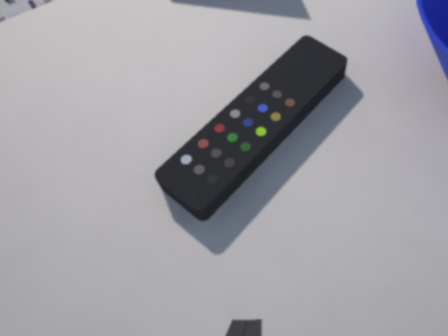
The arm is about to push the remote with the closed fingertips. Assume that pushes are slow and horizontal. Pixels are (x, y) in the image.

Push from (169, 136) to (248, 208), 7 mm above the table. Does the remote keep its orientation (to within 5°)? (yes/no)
no
